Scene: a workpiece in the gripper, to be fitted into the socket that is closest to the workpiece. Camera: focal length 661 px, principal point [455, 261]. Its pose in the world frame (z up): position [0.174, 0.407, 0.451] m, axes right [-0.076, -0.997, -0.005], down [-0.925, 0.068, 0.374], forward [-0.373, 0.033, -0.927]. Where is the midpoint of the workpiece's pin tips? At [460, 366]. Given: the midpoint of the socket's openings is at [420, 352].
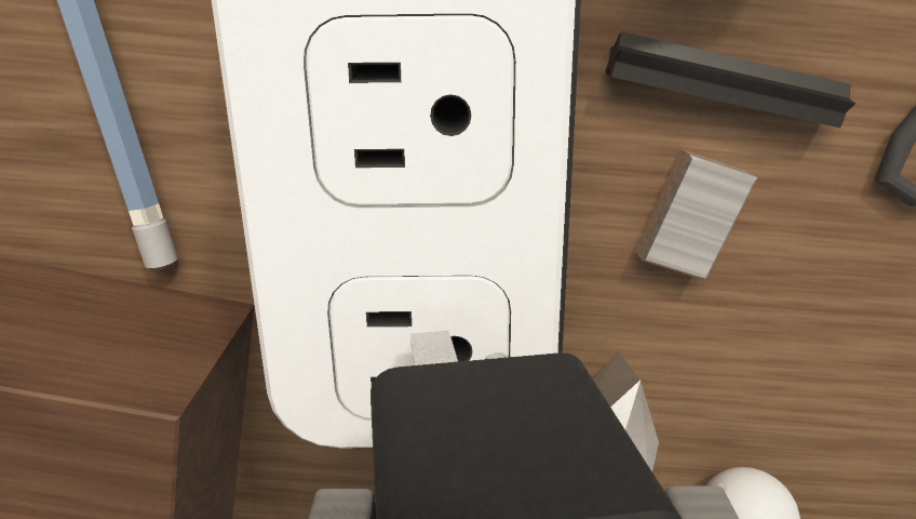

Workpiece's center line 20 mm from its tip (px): [482, 439]
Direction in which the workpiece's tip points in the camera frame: [-0.15, -0.36, 0.92]
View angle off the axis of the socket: 30°
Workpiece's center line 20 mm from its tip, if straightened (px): [461, 441]
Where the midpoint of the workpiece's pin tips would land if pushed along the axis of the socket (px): [460, 354]
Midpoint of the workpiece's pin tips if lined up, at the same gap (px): [419, 364]

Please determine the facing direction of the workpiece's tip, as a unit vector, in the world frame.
[0.00, 0.15, -0.99]

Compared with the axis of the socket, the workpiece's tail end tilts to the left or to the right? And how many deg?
9° right

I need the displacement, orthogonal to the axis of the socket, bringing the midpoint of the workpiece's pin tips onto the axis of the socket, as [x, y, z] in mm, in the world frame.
[0.9, 6.9, 0.0]

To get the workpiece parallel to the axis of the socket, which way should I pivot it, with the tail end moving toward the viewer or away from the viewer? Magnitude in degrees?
1° away

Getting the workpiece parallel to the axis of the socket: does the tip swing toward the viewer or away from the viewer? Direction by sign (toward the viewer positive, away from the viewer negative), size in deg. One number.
1

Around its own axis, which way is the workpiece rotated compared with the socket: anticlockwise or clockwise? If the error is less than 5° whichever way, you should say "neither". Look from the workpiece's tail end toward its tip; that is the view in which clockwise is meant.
neither
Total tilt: 9°
